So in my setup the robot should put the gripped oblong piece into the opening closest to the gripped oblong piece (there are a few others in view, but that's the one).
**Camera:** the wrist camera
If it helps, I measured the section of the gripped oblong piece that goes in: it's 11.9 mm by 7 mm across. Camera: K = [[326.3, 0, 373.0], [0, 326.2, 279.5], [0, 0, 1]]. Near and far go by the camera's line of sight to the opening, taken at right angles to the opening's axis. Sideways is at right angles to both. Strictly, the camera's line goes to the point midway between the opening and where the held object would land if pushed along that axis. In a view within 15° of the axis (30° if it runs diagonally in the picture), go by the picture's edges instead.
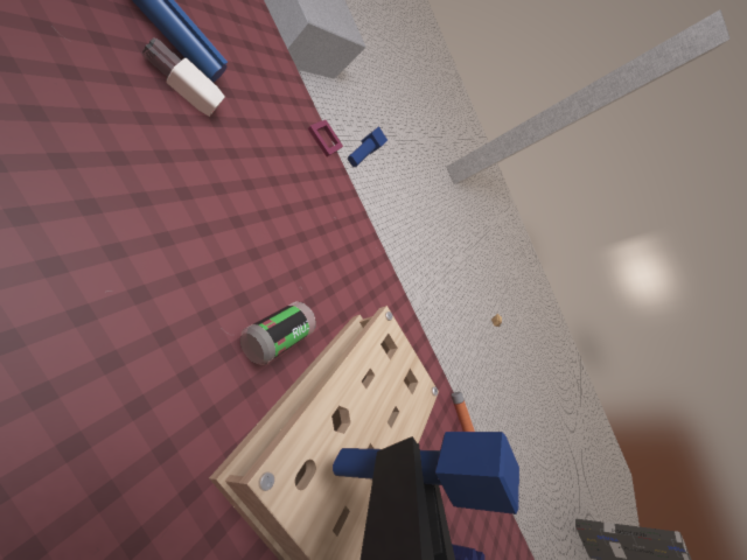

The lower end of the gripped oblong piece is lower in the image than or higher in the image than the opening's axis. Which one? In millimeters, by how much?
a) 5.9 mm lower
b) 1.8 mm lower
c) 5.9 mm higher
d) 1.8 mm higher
c
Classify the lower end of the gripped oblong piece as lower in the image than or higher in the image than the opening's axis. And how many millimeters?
Higher, 5.9 mm
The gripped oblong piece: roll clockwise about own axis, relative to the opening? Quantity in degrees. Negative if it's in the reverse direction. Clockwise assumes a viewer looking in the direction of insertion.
0
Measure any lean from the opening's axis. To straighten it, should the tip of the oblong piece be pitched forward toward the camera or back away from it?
The tip should be pitched back away from the camera.
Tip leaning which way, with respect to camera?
Toward the camera.
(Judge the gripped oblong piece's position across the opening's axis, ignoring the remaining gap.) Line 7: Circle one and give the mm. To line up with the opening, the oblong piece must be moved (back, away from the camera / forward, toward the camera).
Forward, toward the camera, 6.3 mm
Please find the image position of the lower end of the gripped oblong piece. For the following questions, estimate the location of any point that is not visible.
(339, 461)
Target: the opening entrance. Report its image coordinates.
(305, 474)
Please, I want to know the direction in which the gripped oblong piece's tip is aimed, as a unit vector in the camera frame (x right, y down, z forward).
[-0.82, 0.24, 0.52]
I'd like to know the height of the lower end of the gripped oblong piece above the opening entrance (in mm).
14.4 mm
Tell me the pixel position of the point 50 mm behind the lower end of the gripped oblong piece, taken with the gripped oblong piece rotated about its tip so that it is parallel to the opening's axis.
(437, 467)
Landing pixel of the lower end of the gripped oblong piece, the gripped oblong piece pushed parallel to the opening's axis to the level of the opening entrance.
(318, 460)
